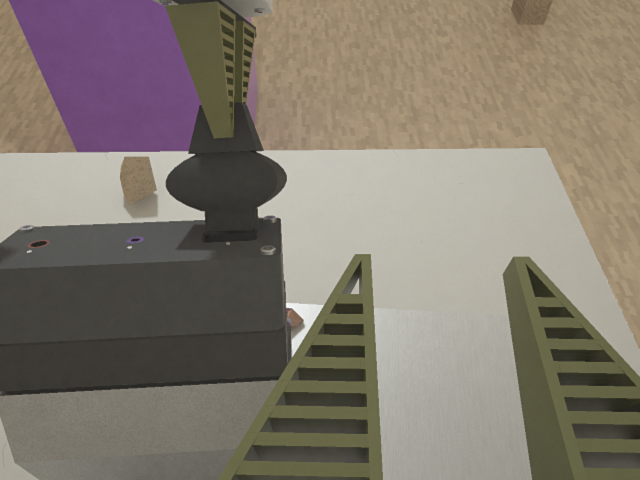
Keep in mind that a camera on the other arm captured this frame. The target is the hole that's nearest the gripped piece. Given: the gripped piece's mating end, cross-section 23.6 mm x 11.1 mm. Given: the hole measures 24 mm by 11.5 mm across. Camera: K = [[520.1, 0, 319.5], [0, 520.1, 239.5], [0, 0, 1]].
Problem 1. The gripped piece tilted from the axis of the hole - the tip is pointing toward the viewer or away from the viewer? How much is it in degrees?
toward, 14°
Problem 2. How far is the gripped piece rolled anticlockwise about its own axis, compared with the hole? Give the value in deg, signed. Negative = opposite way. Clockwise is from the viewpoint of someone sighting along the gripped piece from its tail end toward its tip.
-8
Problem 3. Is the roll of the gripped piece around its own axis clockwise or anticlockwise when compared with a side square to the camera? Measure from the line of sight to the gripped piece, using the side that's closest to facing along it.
clockwise
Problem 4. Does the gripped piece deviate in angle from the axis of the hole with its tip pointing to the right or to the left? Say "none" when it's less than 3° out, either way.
none
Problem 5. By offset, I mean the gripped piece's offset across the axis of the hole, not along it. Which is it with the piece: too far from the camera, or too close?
Too far from the camera, 2.8 mm.
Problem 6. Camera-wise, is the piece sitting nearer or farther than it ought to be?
farther
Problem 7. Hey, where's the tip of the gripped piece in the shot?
[232, 229]
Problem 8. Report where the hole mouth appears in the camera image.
[230, 236]
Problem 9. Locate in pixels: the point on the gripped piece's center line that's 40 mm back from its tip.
[226, 143]
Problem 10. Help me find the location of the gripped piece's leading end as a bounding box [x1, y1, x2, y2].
[206, 226, 258, 231]
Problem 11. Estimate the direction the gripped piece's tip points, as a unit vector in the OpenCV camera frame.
[0.05, 0.99, 0.14]
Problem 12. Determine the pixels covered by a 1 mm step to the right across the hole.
2.2
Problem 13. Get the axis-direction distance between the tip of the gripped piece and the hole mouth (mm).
2.2 mm
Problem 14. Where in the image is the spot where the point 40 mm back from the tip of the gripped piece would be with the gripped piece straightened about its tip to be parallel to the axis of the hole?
[225, 144]
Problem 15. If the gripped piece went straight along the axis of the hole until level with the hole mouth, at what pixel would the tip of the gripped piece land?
[233, 233]
